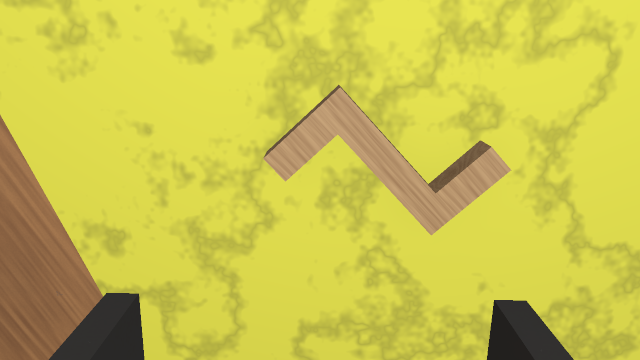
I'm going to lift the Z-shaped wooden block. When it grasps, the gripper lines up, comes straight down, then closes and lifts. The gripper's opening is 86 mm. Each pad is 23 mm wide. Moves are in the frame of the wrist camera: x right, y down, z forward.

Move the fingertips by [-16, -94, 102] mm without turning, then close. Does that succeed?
No

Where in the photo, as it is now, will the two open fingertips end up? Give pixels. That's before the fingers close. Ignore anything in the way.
[187, 59] and [377, 62]

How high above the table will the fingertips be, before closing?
7 mm
